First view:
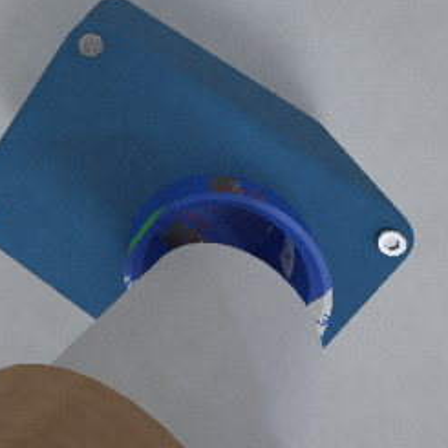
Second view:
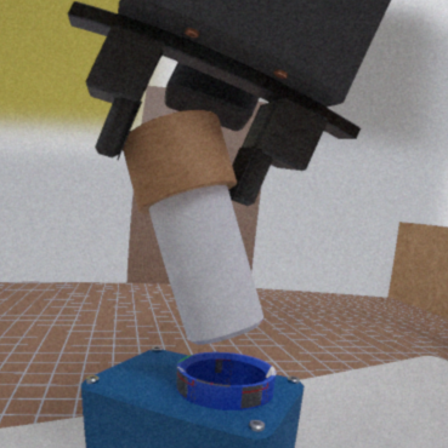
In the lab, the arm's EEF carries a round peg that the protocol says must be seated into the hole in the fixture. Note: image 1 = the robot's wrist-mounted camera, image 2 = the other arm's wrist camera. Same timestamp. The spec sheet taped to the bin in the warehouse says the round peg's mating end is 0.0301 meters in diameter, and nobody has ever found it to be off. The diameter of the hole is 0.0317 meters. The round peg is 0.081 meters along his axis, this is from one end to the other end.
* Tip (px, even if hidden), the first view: (227, 328)
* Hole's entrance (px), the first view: (223, 286)
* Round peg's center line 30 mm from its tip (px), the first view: (167, 430)
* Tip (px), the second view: (227, 332)
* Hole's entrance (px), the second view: (226, 367)
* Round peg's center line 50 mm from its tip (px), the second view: (189, 205)
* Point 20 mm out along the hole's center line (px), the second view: (231, 317)
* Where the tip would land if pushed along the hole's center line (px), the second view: (224, 366)
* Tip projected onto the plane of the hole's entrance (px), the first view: (219, 282)
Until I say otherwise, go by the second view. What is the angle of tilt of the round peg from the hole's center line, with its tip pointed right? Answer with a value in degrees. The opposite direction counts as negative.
22
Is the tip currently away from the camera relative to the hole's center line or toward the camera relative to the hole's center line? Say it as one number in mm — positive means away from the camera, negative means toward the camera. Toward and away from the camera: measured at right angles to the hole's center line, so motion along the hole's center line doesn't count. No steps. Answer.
0.7
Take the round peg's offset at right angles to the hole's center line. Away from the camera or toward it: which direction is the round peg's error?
Away from the camera.
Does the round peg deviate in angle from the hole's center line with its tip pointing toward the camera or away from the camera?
Toward
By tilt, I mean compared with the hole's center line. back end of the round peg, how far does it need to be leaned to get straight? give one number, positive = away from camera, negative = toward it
-4°
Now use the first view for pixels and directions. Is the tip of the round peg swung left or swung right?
It's swung right.
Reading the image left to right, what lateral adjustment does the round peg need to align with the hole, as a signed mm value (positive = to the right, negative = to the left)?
+0.7 mm
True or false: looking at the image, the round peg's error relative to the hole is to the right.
False
